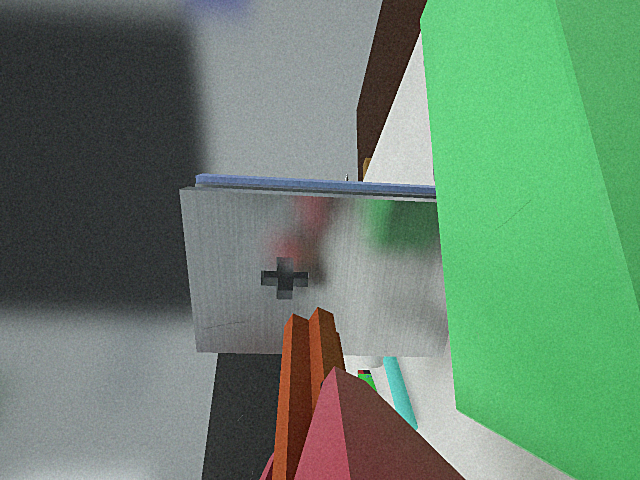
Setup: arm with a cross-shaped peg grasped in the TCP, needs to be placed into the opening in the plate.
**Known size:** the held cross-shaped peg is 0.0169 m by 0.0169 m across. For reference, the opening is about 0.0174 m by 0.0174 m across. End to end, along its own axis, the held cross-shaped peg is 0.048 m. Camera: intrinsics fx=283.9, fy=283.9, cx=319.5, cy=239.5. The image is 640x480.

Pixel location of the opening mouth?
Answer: [284, 278]
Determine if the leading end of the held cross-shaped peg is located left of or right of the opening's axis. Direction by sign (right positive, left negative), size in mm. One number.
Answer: +11
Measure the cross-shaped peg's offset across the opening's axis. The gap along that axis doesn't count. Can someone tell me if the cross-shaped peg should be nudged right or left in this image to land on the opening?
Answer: It should be nudged left.
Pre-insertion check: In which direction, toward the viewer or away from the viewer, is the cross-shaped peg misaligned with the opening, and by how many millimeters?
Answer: Away from the viewer, 8 mm
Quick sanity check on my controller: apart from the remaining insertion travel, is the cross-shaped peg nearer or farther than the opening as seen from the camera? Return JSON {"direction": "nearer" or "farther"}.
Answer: {"direction": "farther"}
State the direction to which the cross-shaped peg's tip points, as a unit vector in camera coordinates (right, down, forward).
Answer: [-0.06, -0.38, 0.92]
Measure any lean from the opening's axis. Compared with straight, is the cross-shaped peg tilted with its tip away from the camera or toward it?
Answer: It's tilted with its tip toward the camera.
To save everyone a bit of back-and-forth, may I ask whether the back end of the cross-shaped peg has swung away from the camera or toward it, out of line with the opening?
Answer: Away
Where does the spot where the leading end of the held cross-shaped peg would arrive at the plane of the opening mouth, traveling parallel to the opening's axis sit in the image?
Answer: [311, 298]
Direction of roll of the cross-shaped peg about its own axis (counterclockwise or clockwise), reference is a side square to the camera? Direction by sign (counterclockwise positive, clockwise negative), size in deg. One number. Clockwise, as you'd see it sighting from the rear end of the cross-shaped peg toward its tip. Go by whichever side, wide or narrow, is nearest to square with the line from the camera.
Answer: -32.0
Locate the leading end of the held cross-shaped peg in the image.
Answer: [312, 329]
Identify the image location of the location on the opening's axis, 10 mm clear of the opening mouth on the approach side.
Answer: [282, 292]
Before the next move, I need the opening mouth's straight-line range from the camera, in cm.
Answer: 10.7 cm
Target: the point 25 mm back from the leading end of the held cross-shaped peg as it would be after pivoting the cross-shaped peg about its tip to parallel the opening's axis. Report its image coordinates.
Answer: [312, 396]
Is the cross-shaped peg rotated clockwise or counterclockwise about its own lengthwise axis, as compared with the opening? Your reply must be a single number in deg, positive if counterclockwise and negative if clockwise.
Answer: -26.7
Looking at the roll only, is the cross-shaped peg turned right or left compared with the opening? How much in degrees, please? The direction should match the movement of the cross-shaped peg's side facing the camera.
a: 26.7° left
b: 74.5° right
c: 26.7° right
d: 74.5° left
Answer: c
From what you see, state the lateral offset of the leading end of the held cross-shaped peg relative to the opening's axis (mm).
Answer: 13 mm
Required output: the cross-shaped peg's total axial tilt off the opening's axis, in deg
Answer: 3.5°
